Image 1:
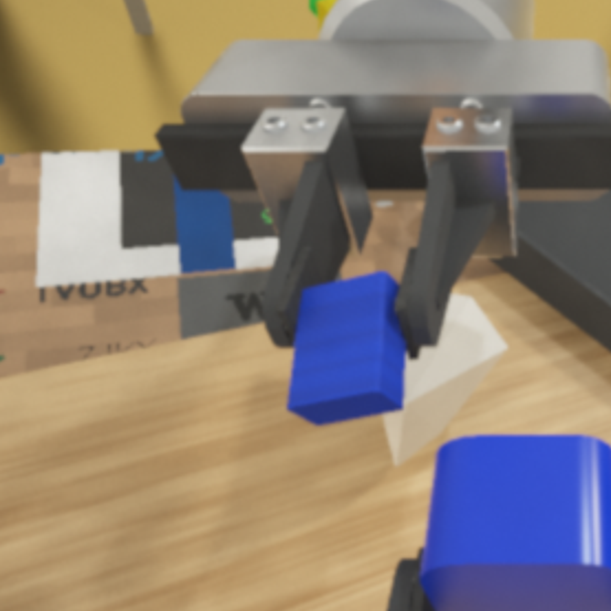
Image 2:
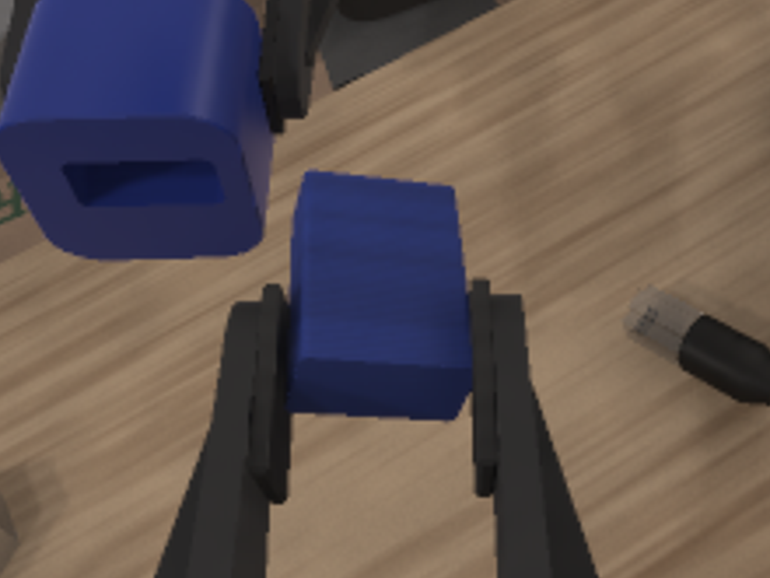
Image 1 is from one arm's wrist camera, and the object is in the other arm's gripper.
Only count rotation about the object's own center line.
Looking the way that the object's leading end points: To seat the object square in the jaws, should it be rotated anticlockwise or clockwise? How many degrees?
anticlockwise, 15.6°
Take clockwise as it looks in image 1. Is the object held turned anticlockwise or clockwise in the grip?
anticlockwise
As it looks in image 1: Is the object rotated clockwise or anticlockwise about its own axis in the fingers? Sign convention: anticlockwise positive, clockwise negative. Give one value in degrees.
15.6
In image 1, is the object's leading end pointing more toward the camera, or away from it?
toward
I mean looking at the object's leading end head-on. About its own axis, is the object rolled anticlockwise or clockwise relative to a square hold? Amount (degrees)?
anticlockwise, 15.6°
